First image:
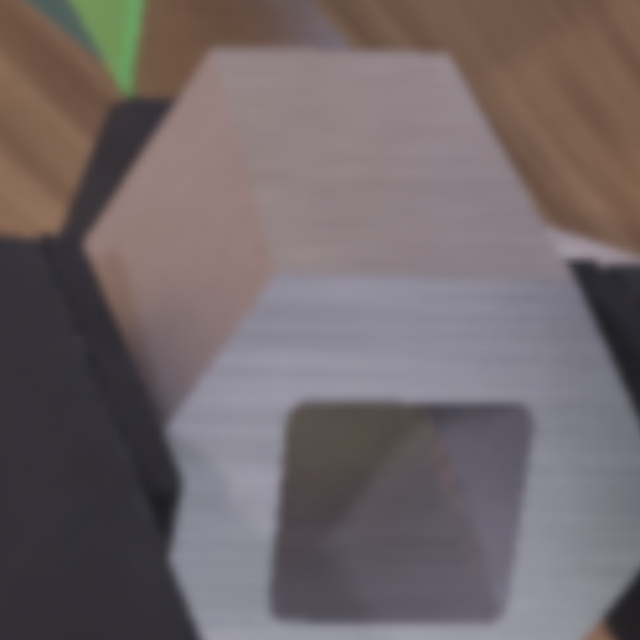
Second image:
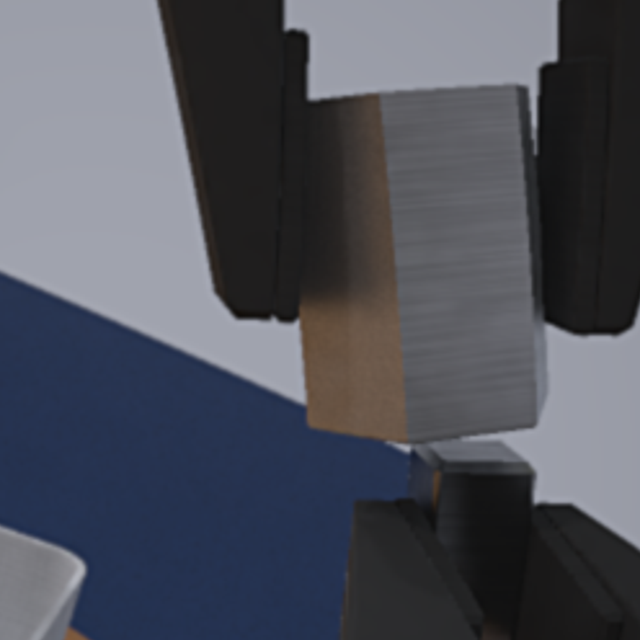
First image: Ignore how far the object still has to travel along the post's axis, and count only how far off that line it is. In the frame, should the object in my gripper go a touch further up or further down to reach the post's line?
down

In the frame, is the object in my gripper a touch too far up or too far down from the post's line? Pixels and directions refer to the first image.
up

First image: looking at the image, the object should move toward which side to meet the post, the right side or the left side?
the right side

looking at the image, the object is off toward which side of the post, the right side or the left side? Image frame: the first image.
the left side

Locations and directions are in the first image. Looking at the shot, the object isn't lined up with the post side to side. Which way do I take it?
Right

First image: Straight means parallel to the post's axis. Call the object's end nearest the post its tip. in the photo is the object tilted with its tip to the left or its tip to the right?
right

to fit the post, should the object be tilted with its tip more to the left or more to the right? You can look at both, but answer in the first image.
left

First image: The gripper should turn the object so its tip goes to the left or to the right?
So the tip goes to the left.

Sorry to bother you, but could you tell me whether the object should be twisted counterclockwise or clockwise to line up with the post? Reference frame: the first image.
Clockwise

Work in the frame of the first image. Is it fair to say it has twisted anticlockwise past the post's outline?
Yes
